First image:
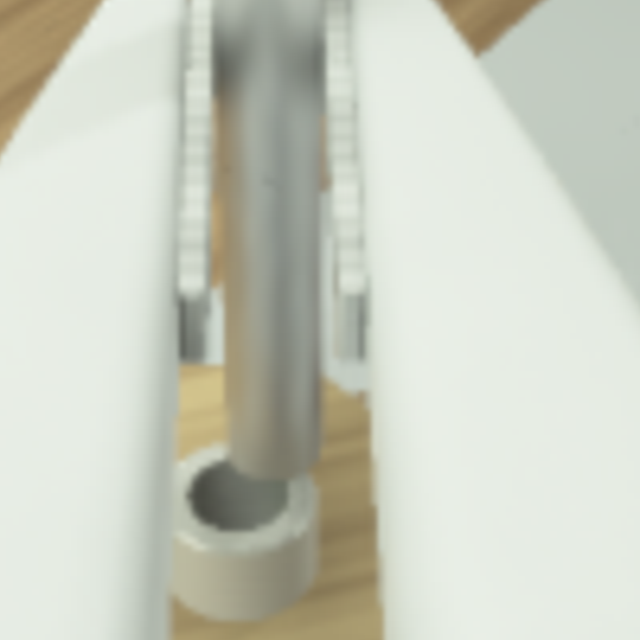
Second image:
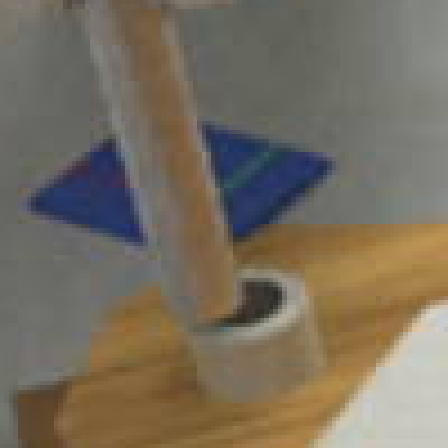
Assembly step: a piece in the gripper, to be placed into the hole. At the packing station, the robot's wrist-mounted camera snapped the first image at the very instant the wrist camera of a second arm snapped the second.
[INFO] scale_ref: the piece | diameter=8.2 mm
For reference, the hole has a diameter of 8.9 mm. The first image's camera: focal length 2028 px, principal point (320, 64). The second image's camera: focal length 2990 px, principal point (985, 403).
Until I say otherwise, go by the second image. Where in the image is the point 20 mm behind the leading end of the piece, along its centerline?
(161, 144)
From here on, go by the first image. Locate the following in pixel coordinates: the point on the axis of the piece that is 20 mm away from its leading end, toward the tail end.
(271, 268)
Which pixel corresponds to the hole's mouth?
(238, 494)
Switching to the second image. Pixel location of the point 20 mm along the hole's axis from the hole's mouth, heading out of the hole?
(202, 148)
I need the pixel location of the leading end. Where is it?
(205, 301)
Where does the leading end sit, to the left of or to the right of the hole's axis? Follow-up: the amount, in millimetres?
left, 3.8 mm
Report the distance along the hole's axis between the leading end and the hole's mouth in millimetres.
2.7 mm
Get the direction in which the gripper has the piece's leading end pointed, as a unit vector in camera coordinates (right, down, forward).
[0.06, 0.78, 0.62]
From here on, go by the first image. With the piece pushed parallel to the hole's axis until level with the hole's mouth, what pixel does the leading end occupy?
(274, 469)
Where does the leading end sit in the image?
(274, 447)
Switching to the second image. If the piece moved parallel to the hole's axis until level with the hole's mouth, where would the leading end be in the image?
(211, 321)
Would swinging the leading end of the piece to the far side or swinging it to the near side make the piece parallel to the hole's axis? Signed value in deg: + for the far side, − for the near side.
0
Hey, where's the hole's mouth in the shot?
(244, 303)
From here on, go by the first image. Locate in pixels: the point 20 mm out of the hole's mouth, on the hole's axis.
(233, 317)
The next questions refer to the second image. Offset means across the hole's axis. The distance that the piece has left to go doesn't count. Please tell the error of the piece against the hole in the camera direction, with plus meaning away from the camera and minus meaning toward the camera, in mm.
-1.8 mm
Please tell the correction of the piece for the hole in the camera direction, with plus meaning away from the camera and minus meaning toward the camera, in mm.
+1.8 mm
